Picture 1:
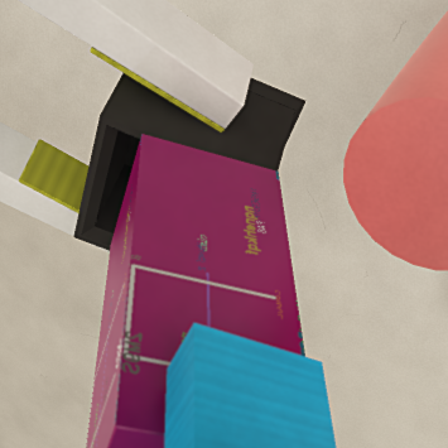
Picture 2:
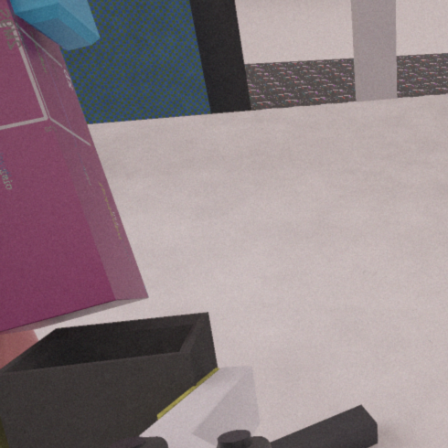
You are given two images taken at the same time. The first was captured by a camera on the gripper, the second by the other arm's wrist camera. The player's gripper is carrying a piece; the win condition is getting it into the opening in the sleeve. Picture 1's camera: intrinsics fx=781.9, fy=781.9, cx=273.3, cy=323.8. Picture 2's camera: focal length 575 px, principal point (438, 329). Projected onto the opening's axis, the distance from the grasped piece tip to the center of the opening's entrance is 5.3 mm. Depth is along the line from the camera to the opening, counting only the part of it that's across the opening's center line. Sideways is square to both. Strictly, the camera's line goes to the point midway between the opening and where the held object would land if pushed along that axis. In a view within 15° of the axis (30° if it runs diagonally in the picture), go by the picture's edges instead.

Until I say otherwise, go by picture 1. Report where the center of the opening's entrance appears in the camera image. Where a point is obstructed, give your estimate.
(167, 212)
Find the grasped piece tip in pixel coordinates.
(192, 208)
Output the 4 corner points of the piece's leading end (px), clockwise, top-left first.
(141, 133), (278, 170), (234, 273), (110, 244)
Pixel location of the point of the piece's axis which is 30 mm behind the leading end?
(192, 313)
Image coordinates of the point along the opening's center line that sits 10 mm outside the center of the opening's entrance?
(153, 246)
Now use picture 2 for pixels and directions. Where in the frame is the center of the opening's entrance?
(116, 339)
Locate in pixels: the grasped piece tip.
(73, 315)
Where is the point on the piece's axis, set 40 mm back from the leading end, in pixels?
(5, 135)
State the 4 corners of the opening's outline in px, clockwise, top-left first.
(18, 368), (67, 330), (191, 316), (173, 349)
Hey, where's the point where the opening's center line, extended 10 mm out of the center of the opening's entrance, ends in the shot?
(106, 295)
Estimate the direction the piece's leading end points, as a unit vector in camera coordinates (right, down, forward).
[0.28, 0.95, 0.13]
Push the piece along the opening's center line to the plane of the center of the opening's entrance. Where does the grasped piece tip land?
(78, 338)
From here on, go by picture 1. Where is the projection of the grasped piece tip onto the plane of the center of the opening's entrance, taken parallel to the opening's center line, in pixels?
(198, 191)
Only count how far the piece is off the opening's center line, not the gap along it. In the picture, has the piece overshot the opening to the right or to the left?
It has overshot to the right.
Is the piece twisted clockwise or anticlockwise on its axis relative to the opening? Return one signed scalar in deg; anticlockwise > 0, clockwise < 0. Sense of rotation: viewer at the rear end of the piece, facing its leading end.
0
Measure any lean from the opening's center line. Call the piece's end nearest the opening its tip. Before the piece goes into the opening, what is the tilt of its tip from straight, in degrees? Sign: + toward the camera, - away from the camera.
-11°
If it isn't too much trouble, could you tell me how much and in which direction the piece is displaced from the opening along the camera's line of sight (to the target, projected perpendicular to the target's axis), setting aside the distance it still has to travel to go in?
8.8 mm toward the camera
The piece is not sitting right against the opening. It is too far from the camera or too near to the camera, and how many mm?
Too near to the camera, by 8.8 mm.
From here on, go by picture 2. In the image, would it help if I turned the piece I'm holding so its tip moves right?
No
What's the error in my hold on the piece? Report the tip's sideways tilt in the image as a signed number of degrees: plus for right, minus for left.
7°
